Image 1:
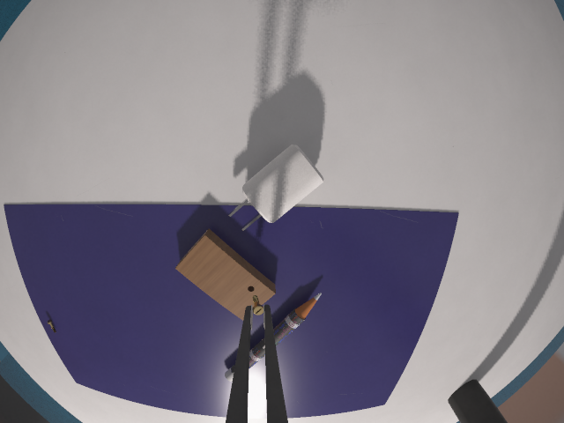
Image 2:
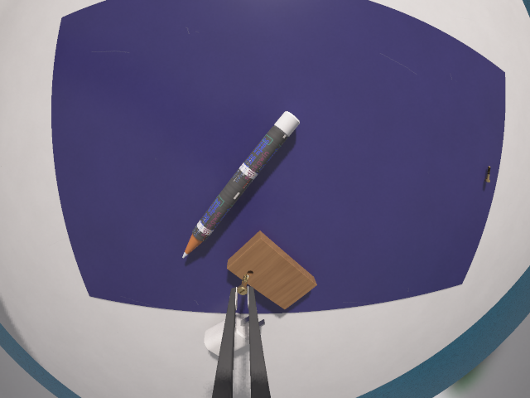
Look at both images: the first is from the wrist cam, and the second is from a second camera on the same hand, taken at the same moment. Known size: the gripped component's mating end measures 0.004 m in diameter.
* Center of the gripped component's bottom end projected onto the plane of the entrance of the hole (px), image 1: x=255, y=291
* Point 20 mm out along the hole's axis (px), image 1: x=249, y=304
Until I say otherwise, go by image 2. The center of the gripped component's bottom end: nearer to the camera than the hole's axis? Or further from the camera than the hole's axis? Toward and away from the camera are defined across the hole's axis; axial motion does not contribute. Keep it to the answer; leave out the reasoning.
Nearer
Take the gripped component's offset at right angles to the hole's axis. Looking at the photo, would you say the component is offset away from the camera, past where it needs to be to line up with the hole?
No
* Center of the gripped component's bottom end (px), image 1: x=255, y=297
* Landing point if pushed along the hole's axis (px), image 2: x=246, y=270
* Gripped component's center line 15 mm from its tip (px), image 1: x=258, y=308
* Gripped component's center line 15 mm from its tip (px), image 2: x=242, y=288
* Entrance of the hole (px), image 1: x=251, y=288
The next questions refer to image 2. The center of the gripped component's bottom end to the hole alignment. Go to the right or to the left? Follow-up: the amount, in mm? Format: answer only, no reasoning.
Right, 3.2 mm
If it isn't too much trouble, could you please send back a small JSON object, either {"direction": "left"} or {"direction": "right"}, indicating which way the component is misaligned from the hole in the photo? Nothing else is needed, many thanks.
{"direction": "left"}
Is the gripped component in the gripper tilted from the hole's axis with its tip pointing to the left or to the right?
Right
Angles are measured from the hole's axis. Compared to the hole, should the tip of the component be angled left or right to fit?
Left.
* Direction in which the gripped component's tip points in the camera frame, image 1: [-0.23, -0.24, 0.94]
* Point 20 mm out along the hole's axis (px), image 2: x=250, y=288
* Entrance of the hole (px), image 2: x=250, y=273
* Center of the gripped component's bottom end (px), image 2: x=246, y=276
